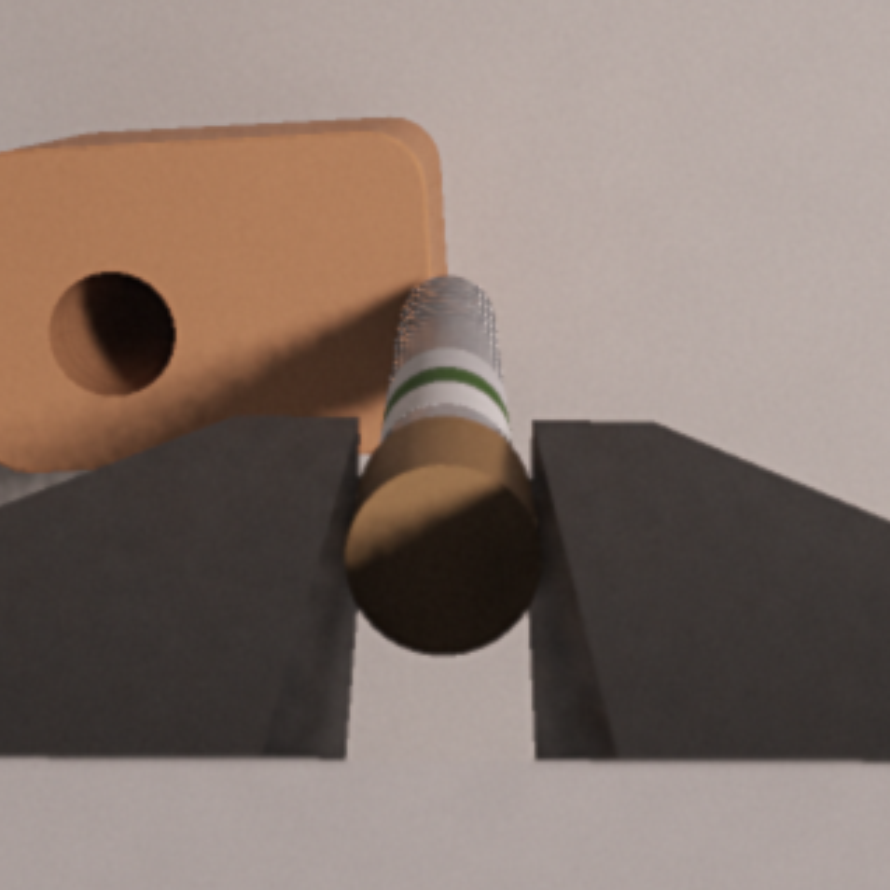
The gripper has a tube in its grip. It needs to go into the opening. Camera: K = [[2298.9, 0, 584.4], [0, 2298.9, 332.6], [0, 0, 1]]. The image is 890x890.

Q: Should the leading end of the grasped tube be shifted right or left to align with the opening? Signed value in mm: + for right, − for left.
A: -30.5
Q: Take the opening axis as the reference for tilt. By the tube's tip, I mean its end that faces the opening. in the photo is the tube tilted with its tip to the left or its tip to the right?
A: left
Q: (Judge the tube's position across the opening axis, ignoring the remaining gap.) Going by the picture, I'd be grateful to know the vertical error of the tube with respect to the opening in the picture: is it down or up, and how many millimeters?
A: Up, 1.3 mm
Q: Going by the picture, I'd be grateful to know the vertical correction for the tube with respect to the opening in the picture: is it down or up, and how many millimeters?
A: Down, 1.3 mm
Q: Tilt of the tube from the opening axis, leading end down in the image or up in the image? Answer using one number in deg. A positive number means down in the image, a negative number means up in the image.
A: -1
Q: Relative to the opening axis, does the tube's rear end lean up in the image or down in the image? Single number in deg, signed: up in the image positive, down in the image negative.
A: -1
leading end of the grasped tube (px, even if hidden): (447, 321)
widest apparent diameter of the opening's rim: 128 px
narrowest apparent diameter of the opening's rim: 124 px
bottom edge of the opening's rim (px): (114, 396)
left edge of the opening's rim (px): (49, 334)
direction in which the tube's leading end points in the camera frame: [-0.06, -0.15, 0.99]
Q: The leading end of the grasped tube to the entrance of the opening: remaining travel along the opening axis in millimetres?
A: Hard to tell when looking along the axis: about 0 to 9 mm. A side view would help.
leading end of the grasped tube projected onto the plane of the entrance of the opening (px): (448, 318)
